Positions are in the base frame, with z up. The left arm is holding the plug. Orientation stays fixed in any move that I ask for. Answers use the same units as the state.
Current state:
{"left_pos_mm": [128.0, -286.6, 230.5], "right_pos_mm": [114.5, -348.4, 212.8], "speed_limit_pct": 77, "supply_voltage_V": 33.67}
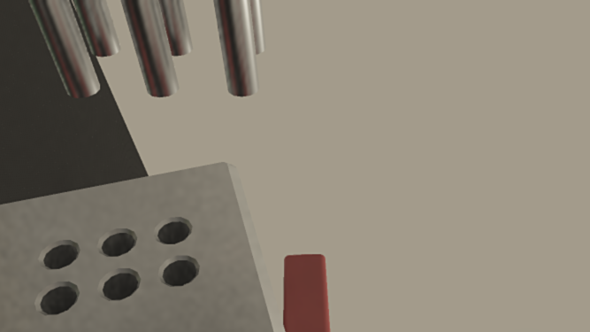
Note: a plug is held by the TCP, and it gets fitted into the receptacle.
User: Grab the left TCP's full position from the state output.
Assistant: [128.0, -286.6, 230.5]
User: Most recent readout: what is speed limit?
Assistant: 77%
